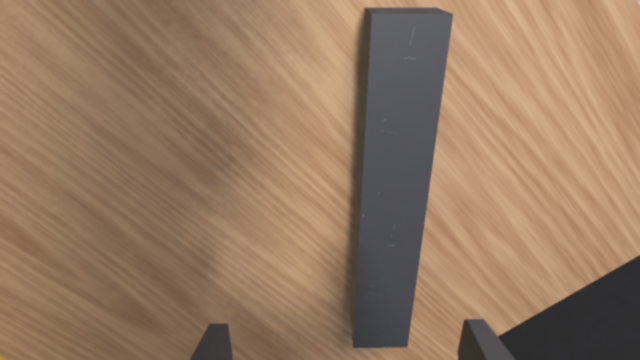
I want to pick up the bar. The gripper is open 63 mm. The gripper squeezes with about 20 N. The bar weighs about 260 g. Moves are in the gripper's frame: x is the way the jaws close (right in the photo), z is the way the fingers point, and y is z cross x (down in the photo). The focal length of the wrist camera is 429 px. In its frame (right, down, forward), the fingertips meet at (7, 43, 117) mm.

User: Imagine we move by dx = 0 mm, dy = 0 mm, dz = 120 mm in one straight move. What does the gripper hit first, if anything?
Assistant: Nothing

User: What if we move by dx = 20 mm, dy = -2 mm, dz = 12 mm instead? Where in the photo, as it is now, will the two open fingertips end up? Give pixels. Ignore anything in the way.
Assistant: (303, 303) and (515, 300)

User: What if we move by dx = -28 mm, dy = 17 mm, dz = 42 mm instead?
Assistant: (178, 286) and (344, 283)

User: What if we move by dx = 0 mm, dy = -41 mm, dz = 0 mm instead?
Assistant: (212, 212) and (486, 208)
